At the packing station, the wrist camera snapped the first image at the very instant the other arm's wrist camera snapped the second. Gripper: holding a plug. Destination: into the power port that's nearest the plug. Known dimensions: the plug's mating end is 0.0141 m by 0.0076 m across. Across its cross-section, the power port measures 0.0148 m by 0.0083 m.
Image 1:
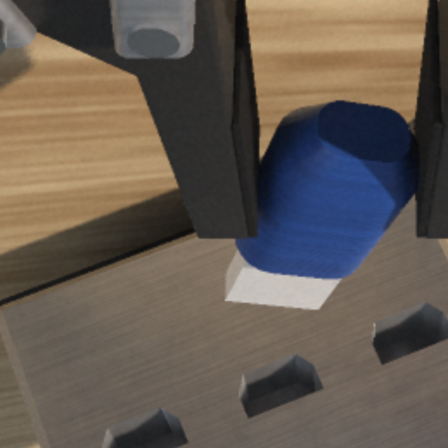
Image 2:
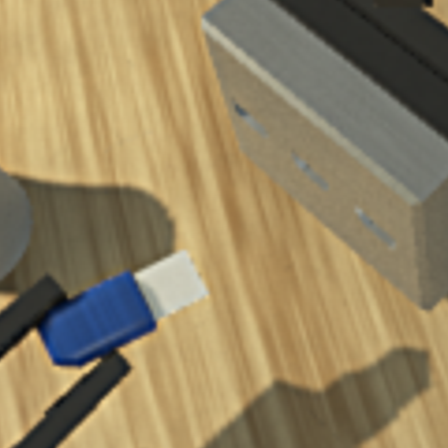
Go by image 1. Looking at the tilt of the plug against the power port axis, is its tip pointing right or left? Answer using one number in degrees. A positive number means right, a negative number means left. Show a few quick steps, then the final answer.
Tip at (272, 282)
30 mm back along its center line: (324, 196)
If it were straight, that would be at (260, 189)
The difference has a component of 62.7 px right
At about 7.91 px/mm, that's 62.7 / 7.91 = 7.9 mm
Its tail end leans asin(7.9 / 30) = 15° that way, so its tip points left
=> -15
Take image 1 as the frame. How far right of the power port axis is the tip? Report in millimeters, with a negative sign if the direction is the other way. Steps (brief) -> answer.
Tip at (272, 282), power port at (277, 383)
Gap along the axis ≈ 43.7 mm
Pushed straight in, it lands at (284, 375)
Its miss has a component of 7.5 px right
Scale that way ≈ 5.49 px/mm
Offset = 7.5 / 5.49 = 1.4 mm
=> 1.4
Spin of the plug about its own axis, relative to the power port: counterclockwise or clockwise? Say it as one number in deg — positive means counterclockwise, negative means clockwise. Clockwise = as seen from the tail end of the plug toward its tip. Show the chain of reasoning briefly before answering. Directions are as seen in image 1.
Across its tip, its midline runs from (225, 277) to (317, 287)
Matched to the power port, that would run from (228, 294) to (314, 269)
So it's rolled about 23° clockwise
=> -23
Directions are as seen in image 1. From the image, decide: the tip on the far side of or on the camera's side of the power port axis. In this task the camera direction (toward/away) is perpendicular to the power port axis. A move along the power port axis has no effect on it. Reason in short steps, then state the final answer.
Image 1: tip at (272, 282), power port at (277, 383)
Image 2: tip at (196, 273), power port at (311, 173)
Let g be the gap along the axis, d the offset away from image 1's camera, and s the offset to the right in image 1
s ≈ 1.4 mm
In image 1 it looks 15.1 mm out along the axis: 0.31 g + 0.95 d - 0.01 s = 15.1
In image 2 it looks 42.7 mm out along the axis: 0.97 g + 0.26 d + 0.05 s = 42.7
Solving: g = 43.5 mm, d = 1.7 mm
=> Far side
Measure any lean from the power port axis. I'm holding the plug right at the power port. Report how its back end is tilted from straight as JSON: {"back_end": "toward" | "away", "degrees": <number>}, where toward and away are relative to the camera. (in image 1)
{"back_end": "toward", "degrees": 3}
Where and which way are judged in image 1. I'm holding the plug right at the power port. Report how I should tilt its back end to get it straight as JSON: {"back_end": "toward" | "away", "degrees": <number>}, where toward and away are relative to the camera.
{"back_end": "away", "degrees": 3}
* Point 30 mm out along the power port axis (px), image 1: (269, 325)
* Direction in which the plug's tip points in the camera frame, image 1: [-0.27, 0.31, 0.91]
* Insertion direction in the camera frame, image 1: [0.00, 0.34, 0.94]
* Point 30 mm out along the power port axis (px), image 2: (235, 242)
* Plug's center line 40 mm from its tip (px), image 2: (69, 336)
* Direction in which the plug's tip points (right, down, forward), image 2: [0.82, -0.41, 0.40]
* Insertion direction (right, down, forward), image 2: [0.67, -0.63, 0.40]
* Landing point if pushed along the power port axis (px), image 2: (307, 172)
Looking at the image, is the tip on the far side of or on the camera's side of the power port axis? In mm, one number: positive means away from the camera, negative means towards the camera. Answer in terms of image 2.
1.6
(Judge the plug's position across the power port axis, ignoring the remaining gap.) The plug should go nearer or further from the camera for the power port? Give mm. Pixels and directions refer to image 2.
Nearer, 1.6 mm.
